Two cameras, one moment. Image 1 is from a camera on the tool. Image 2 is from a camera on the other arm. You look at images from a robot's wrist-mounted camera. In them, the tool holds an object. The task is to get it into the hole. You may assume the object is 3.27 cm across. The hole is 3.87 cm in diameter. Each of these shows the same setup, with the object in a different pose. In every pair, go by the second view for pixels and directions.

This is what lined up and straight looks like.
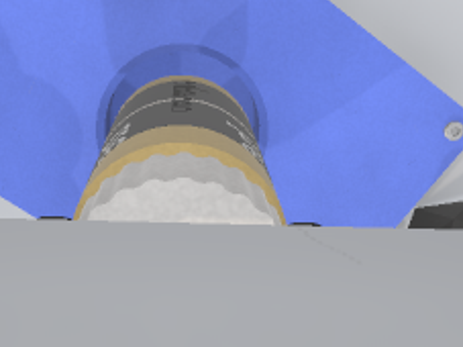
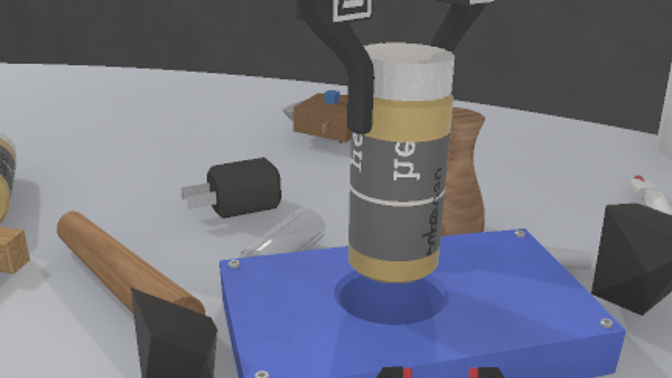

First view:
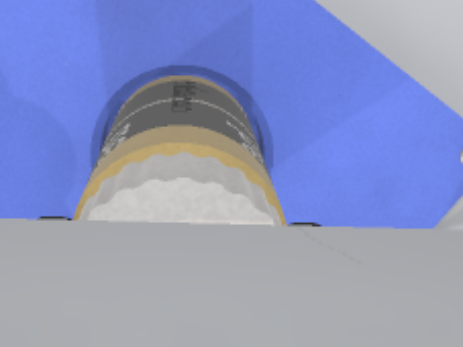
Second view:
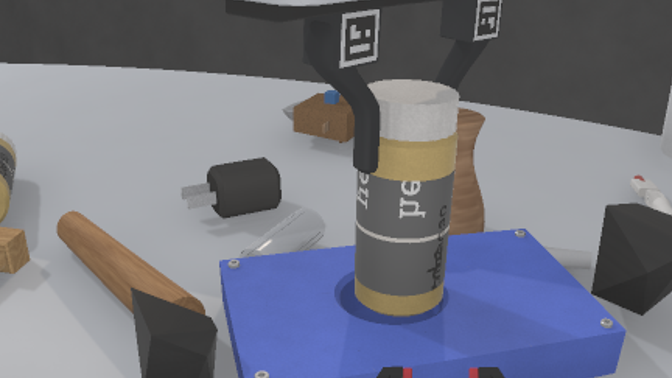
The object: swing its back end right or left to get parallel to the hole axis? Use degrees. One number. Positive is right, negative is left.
0
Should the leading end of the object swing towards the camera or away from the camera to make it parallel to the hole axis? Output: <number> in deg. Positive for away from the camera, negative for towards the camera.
0
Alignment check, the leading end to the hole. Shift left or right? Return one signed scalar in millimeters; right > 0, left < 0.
-3
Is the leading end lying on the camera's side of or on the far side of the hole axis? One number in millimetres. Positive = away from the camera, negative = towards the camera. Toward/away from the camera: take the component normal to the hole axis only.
-2
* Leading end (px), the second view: (398,295)
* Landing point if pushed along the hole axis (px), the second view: (398,295)

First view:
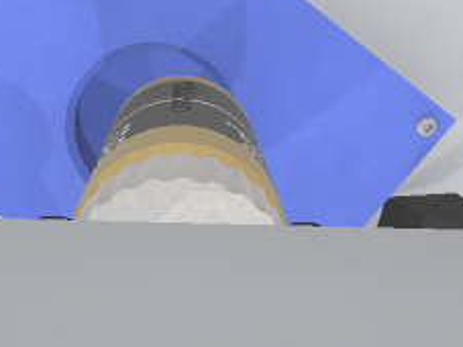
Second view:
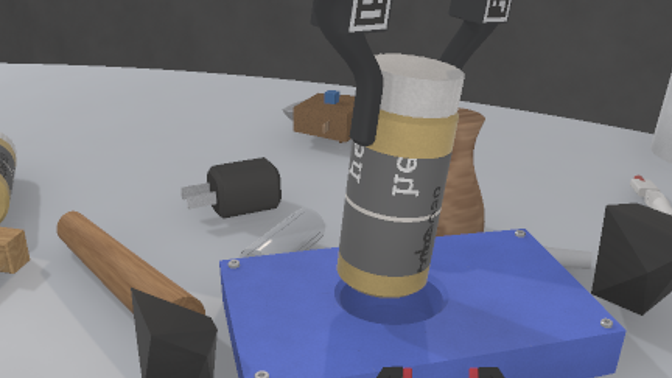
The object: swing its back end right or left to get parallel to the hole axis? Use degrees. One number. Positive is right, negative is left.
-5
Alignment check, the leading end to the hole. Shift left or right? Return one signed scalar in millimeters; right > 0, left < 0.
4
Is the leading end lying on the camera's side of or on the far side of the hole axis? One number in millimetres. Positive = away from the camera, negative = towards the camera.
-5
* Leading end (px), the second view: (381,276)
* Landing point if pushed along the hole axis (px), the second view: (380,299)

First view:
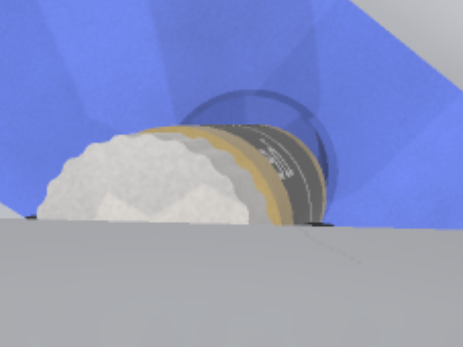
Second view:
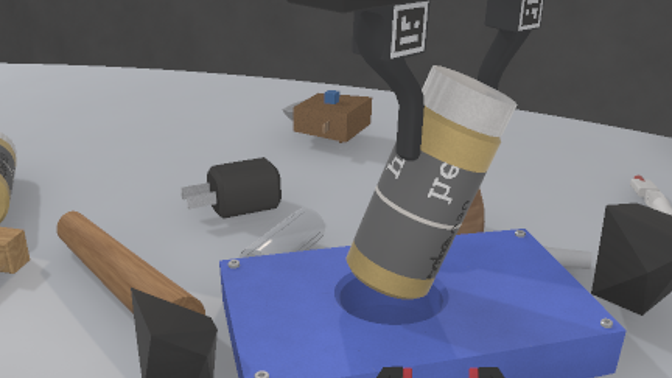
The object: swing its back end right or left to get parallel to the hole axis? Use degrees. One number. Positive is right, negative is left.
-20
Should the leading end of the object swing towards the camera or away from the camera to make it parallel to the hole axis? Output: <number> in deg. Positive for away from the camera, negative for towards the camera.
5
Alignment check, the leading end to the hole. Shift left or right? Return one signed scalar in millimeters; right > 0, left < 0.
2
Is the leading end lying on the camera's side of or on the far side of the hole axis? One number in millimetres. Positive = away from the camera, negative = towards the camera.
0
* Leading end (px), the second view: (385,277)
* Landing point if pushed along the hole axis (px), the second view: (385,292)

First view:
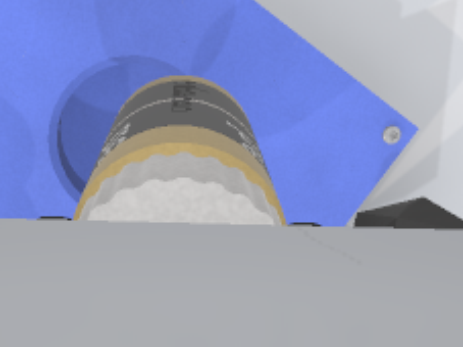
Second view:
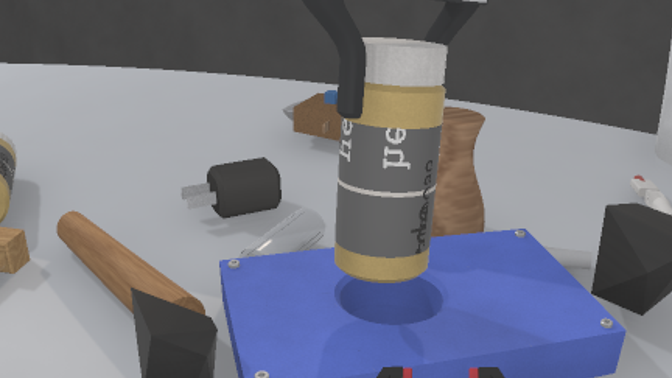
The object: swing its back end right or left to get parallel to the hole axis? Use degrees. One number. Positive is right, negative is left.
-1
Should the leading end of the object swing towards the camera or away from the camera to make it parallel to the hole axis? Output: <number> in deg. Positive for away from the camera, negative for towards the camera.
7
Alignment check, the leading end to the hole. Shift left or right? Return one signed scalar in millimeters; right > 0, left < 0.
4
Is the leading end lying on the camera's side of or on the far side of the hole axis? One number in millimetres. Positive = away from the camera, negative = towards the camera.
-10
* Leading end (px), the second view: (380,266)
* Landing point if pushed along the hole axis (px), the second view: (379,306)
